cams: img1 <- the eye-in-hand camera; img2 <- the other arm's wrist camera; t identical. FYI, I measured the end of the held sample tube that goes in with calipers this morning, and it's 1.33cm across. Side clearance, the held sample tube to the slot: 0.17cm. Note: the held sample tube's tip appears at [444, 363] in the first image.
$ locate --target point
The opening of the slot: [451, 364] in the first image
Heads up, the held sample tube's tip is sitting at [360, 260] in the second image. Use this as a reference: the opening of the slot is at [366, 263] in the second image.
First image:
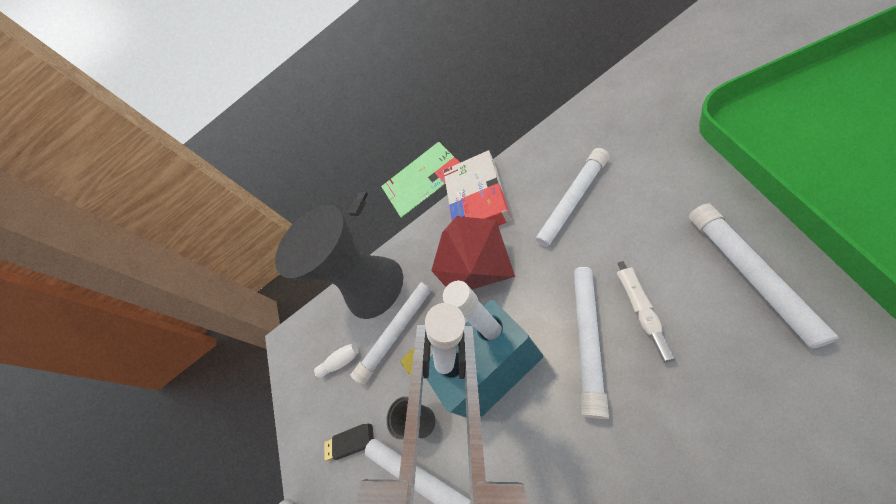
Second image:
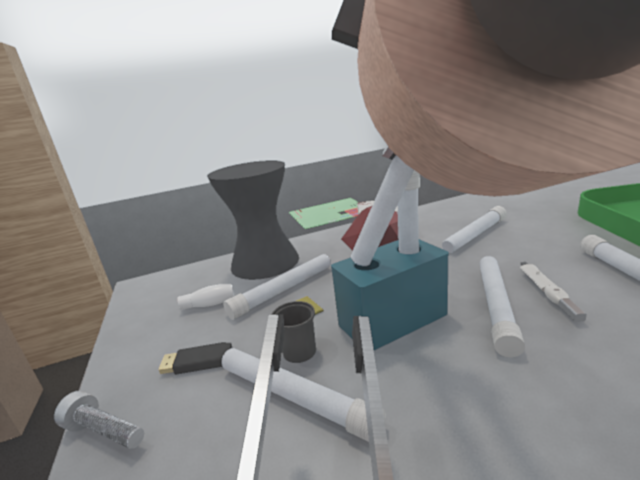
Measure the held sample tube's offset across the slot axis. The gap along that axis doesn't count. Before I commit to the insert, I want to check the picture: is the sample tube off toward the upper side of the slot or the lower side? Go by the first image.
It's off toward the lower side in the picture.
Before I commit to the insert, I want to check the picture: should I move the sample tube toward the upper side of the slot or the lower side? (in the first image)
Move it toward the upper side in the picture.
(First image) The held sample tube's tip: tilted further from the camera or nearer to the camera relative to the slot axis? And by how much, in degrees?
Further, 25 degrees
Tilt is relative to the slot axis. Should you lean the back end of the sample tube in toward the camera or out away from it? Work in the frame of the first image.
away
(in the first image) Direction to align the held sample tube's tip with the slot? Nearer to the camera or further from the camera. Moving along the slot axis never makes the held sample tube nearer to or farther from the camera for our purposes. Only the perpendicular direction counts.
Nearer
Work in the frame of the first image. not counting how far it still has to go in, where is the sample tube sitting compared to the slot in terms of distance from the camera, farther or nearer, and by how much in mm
farther, 3.6 mm
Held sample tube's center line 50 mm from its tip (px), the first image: [444, 349]
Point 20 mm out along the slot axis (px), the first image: [438, 356]
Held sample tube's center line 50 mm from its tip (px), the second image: [389, 194]
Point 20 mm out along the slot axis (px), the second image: [364, 235]
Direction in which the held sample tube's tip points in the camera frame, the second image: [-0.29, 0.80, 0.52]
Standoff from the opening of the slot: 0.28 cm
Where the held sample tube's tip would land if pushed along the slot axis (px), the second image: [360, 263]
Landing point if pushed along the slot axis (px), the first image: [445, 364]
